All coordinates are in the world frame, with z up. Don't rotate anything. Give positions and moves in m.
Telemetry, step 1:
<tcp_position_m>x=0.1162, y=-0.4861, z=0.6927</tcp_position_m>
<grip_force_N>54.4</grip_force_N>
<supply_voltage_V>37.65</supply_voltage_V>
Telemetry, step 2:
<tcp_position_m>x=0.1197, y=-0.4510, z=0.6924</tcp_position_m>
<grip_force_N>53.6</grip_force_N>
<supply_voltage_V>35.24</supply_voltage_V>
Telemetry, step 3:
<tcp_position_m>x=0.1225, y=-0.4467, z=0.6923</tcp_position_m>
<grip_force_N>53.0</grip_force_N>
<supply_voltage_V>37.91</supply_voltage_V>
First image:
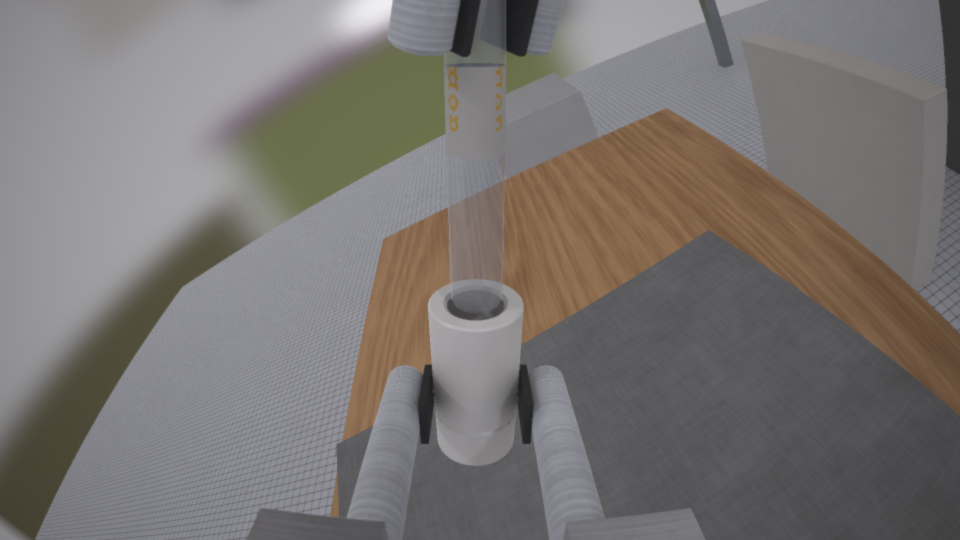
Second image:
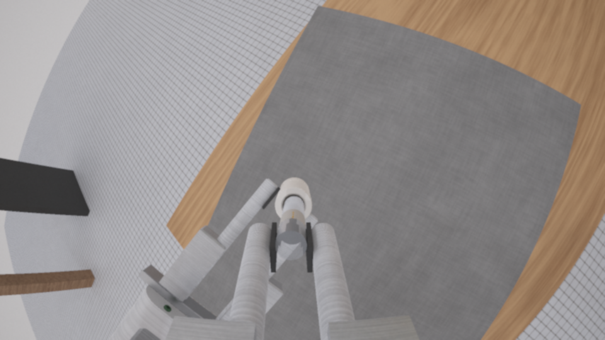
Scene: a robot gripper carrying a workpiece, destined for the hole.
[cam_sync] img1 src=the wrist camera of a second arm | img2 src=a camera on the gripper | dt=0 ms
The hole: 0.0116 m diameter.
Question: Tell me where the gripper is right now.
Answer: x=0.1225, y=-0.4467, z=0.6923

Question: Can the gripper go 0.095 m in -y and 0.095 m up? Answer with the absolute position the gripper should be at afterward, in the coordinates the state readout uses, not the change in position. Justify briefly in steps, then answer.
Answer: Now at x=0.1225, y=-0.4467, z=0.6923
Move by x=0.0000, y=-0.0950, z=0.0950
x: 0.1225 + 0.0000 = 0.1225
y: -0.4467 - 0.0950 = -0.5417
z: 0.6923 + 0.0950 = 0.7873
So: x=0.1225, y=-0.5417, z=0.7873
